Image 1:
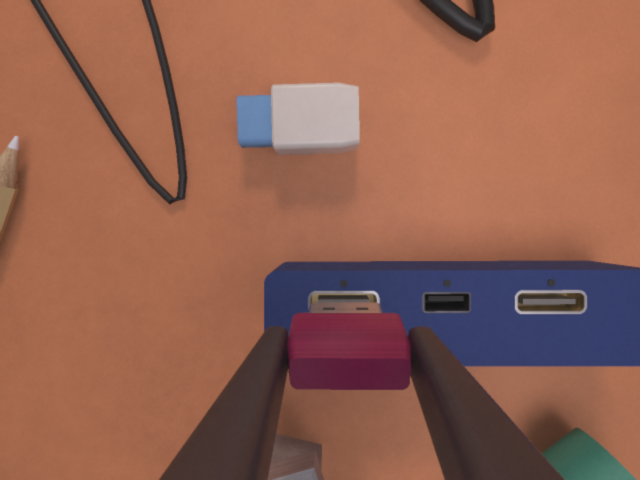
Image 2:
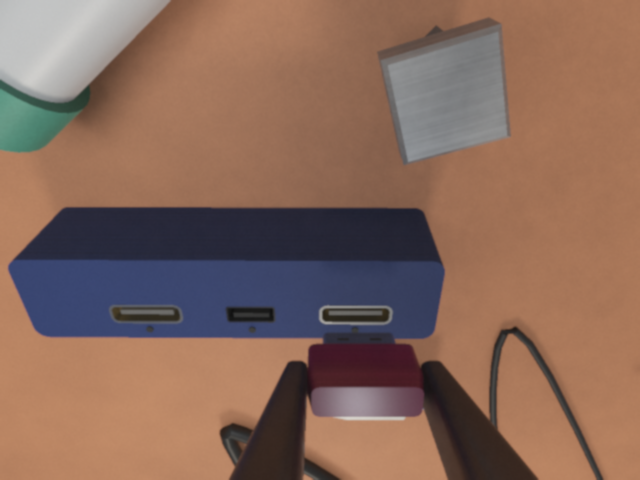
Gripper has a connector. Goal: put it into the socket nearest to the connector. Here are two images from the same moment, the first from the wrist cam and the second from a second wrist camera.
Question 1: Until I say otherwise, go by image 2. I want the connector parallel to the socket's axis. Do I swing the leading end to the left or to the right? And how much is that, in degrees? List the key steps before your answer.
Leading end at (358, 340)
20 mm back along its center line: (365, 388)
If it were straight, that would be at (363, 407)
The difference has a component of 3.2 px to the right
At about 4.69 px/mm, that's 3.2 / 4.69 = 0.7 mm
Its rear end leans asin(0.7 / 20) = 2° that way, so its leading end points to the left
Answer: 2° right
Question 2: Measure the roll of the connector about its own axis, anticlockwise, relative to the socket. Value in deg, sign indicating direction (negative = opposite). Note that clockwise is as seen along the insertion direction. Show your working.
Across its leading end, its midline runs from (322, 340) to (393, 340)
Matched to the socket, that would run from (322, 340) to (393, 340)
So it's rolled about 0°
Answer: 0
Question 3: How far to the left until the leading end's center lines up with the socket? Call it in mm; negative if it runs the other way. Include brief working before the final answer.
Leading end at (358, 340), socket at (355, 315)
Gap along the axis ≈ 9.6 mm
Pushed straight in, it lands at (355, 314)
Its miss has a component of 0.2 px to the right
Scale that way ≈ 3.73 px/mm
Offset = 0.2 / 3.73 = 0.1 mm
Answer: 0.1
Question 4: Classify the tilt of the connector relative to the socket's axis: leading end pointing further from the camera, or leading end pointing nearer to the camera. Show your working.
If it were straight, the connector would be seen about 45° from end-on
It's seen about 30° from end-on
Its rear end leans 45 - 30 = 15° nearer to the camera, so its leading end points further from the camera
Answer: further
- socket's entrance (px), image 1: (343, 302)
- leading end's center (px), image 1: (345, 310)
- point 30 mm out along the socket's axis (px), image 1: (349, 334)
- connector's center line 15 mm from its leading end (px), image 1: (347, 344)
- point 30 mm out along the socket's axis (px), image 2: (363, 409)
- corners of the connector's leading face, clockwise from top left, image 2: (322, 332), (394, 332), (393, 349), (322, 349)
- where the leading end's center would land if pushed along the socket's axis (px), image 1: (343, 302)
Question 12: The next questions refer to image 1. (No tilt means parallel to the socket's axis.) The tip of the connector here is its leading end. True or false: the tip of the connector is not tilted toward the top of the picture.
False
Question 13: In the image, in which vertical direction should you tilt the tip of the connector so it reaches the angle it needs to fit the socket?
Down
